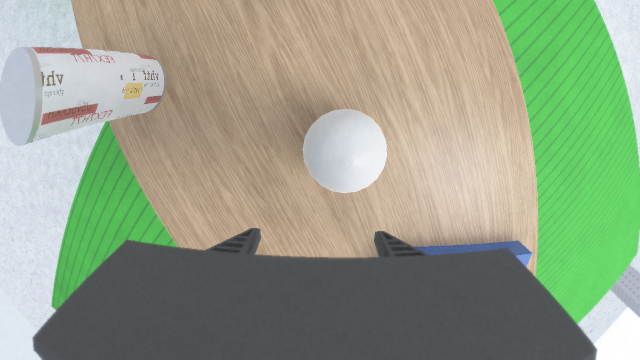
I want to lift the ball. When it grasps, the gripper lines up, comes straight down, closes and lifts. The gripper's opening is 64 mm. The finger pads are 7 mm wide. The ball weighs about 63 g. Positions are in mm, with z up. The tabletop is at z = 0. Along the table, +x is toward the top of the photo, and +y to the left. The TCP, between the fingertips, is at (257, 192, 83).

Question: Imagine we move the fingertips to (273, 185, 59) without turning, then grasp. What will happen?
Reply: The fingers miss it, and close on air.
